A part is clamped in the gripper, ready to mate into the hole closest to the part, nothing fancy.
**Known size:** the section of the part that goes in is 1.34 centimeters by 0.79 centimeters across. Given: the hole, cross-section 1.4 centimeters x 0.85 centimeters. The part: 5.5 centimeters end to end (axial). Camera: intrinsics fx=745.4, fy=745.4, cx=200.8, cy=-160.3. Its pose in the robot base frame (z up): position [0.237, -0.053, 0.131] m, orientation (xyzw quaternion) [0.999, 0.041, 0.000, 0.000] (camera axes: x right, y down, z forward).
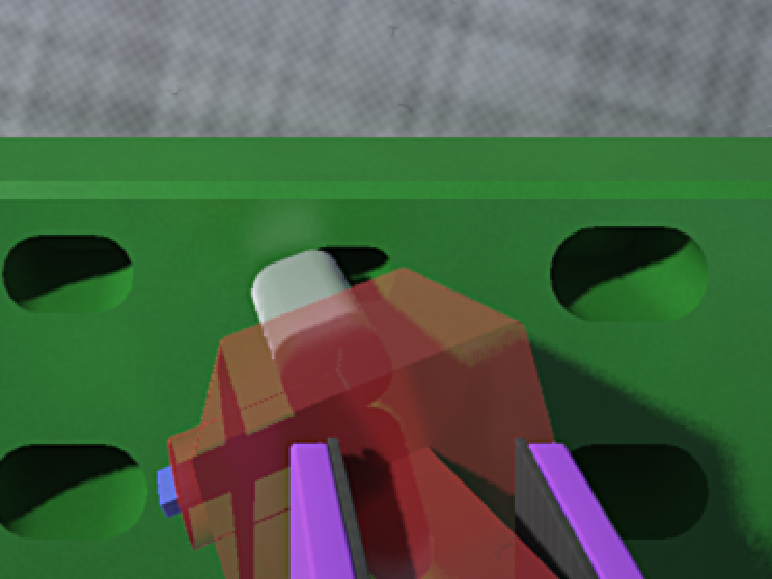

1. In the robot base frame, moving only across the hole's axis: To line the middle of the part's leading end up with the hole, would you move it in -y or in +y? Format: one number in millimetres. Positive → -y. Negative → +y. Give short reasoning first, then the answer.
Move right ≈ 8.0 mm, along [0.94, 0.34, 0.00]
Move away from the camera ≈ 1.7 mm, along [0.34, -0.94, 0.00]
y: 8.0 × 0.34 + 1.7 × -0.94 = 1.1 mm
Final answer: -1.1
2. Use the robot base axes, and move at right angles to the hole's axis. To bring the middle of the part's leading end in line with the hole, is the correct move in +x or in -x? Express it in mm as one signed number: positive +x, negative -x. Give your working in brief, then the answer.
Move right ≈ 8.0 mm, along [0.94, 0.34, 0.00]
Move away from the camera ≈ 1.7 mm, along [0.34, -0.94, 0.00]
x: 8.0 × 0.94 + 1.7 × 0.34 = 8.1 mm
Final answer: +8.1
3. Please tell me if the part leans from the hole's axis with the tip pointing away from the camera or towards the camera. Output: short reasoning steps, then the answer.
Tip at [294, 281]
30 mm back along its center line: [369, 446]
If it were straight, that would be at [329, 445]
The difference has a component of 13.8 px away from the camera
At about 9.21 px/mm, that's 13.8 / 9.21 = 1.5 mm
Its tail end leans asin(1.5 / 30) = 3° that way, so its tip points towards the camera
Final answer: Towards
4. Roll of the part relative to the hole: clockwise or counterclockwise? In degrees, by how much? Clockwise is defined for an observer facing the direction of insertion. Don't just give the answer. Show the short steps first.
Across its tip, its midline runs from [254, 296] to [334, 266]
Matched to the hole, that would run from [253, 285] to [335, 277]
So it's rolled about 16° counterclockwise
Final answer: 16 degrees counterclockwise
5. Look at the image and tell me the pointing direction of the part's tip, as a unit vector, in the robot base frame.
[-0.15, 0.00, -0.99]
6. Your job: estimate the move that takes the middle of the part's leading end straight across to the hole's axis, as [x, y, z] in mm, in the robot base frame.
[8.1, 1.1, 0.0]
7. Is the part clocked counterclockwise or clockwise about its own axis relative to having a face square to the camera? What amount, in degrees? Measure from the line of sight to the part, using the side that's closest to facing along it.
8 degrees clockwise
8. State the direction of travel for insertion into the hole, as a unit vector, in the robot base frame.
[0.00, 0.00, -1.00]
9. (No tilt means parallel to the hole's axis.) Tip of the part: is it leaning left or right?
Left.
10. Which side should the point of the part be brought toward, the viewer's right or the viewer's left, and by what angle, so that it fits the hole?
The viewer's right, 8°
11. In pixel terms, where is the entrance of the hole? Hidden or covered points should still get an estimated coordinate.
[348, 274]
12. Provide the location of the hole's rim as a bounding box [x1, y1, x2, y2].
[302, 245, 394, 302]
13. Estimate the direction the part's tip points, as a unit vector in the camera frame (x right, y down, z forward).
[-0.15, -0.01, 0.99]
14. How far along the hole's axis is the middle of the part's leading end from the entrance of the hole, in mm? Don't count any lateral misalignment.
1.1 mm
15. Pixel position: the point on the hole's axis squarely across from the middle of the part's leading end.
[349, 278]
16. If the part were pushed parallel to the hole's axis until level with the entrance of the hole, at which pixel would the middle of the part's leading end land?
[293, 277]
